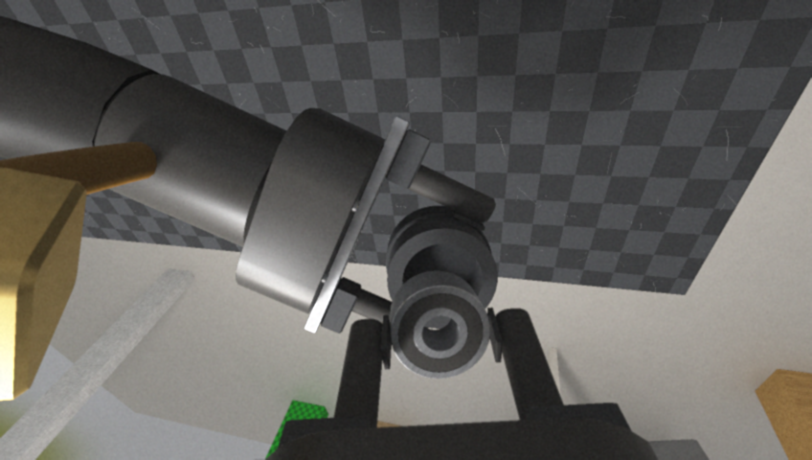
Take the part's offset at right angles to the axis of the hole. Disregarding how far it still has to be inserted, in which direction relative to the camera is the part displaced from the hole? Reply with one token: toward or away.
away
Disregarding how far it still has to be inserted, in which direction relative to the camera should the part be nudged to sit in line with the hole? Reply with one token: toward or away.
toward
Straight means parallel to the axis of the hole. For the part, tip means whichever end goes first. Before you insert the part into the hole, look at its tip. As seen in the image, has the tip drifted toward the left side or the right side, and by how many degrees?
The left side, 4 degrees
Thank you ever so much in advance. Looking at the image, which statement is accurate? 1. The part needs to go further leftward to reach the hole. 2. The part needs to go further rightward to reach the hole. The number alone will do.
2
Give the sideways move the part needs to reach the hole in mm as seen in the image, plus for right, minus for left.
+5 mm
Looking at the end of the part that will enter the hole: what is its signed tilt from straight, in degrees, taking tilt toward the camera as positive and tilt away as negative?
-7°
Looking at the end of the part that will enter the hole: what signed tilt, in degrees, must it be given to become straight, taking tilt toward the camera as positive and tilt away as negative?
7°
